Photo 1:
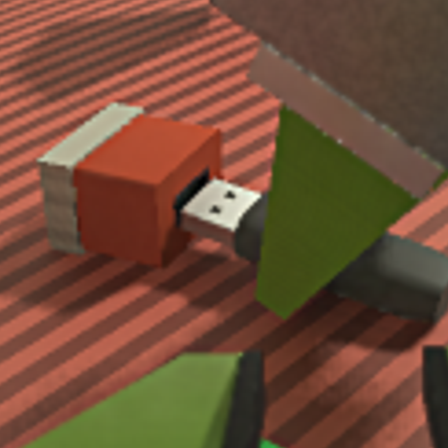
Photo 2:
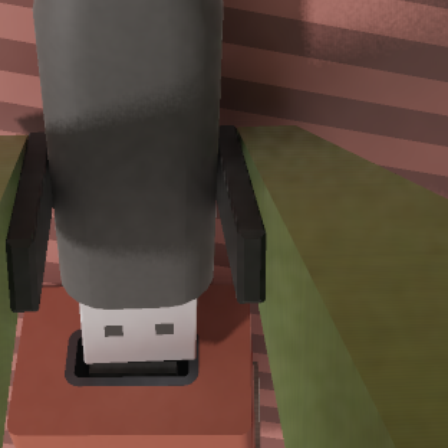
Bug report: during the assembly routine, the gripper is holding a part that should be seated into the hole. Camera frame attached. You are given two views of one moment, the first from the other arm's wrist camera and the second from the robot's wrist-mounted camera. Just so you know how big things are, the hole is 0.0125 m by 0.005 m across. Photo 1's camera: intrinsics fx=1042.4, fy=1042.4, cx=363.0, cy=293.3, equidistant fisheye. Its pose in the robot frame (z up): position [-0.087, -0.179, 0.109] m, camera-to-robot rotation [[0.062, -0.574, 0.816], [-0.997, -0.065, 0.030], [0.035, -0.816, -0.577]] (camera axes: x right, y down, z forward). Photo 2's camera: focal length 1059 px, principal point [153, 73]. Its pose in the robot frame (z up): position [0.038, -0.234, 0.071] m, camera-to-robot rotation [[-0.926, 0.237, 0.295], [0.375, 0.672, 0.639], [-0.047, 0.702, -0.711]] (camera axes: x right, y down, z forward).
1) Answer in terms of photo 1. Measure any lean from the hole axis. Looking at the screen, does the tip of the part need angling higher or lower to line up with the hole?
Lower
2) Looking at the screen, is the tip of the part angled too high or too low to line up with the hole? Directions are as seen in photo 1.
Too high
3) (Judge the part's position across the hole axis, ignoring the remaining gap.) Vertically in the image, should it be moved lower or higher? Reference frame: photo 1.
Higher
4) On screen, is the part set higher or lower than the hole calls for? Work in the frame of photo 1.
lower
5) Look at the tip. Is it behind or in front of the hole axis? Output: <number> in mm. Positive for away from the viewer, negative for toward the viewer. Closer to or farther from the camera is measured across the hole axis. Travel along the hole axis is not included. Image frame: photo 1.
-1
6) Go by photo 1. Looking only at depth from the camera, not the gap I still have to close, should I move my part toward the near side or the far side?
Toward the far side.
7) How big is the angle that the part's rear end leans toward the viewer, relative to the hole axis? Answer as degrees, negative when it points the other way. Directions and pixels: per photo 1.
+1.0
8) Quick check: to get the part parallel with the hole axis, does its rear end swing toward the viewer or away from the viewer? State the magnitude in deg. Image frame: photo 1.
away, 1.0°
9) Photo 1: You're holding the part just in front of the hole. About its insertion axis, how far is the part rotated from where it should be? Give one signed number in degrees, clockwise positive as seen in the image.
-5.2°
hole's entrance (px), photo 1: [192, 197]
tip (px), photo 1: [197, 203]
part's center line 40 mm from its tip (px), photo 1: [389, 272]
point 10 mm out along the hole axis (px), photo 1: [239, 207]
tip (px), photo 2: [139, 345]
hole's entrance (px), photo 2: [132, 356]
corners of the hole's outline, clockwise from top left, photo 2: [78, 336], [189, 335], [188, 376], [73, 377]
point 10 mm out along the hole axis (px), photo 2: [121, 305]
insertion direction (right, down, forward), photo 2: [0.10, 0.71, 0.70]
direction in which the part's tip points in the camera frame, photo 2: [0.01, 0.77, 0.64]
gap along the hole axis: 2 mm
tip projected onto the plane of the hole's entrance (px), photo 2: [141, 353]
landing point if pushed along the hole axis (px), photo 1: [190, 201]
